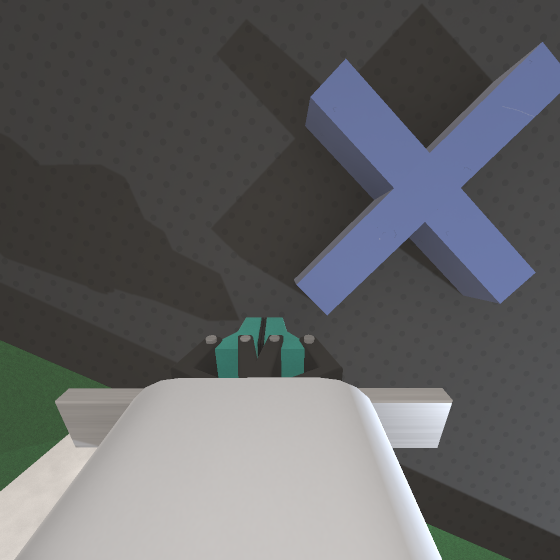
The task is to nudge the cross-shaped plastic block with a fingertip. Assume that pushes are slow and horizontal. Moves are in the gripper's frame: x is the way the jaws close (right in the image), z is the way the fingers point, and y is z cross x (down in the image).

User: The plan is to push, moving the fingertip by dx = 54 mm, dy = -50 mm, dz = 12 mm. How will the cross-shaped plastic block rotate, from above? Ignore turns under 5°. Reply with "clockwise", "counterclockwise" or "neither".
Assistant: neither

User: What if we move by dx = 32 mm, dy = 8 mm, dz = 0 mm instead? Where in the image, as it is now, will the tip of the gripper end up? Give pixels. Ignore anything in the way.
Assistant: (320, 347)

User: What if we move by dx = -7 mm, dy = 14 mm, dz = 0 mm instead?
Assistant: (254, 356)
